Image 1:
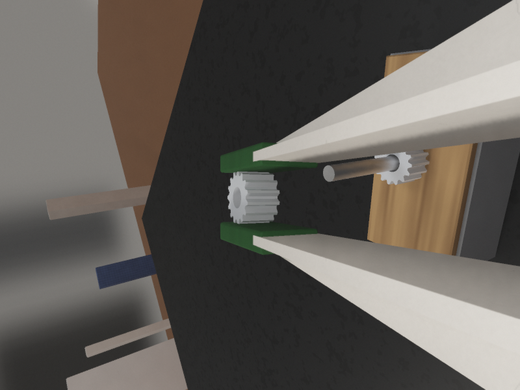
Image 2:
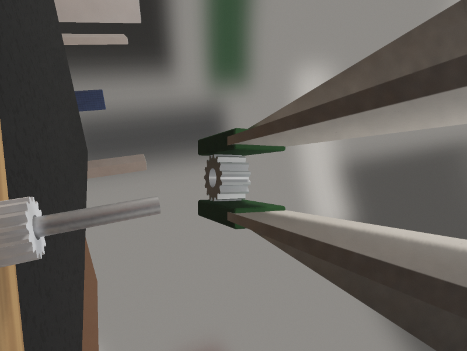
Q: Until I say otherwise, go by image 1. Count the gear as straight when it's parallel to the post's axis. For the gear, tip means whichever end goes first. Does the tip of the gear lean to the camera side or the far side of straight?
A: It leans to the camera side, by 5°.
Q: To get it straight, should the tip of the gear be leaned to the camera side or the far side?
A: Lean it 5° to the far side.
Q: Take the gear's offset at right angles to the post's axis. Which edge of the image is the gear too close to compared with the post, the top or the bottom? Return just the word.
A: bottom
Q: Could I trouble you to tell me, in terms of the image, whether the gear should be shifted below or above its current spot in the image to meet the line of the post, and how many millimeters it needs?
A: Above, 5.7 mm
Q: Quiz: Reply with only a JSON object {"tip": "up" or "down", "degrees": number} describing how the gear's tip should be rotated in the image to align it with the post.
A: {"tip": "up", "degrees": 9}
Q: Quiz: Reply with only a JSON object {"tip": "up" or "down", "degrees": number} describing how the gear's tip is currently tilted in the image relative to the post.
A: {"tip": "down", "degrees": 9}
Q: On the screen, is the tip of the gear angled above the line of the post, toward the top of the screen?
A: No
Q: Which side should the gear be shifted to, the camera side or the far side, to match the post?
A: The camera side, 11.3 mm.
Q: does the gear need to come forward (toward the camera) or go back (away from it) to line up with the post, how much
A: forward, 11.3 mm
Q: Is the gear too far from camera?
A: Yes
